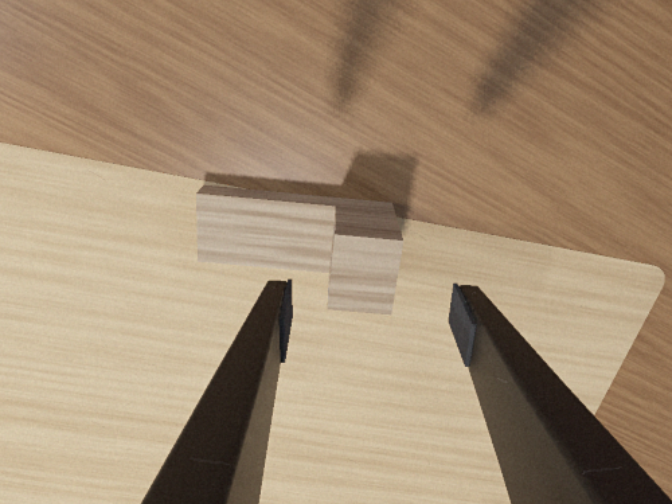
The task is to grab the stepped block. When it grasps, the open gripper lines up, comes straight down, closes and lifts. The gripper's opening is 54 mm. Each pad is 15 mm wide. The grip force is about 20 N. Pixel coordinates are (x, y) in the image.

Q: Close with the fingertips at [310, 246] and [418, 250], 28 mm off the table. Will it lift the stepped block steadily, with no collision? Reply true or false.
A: true
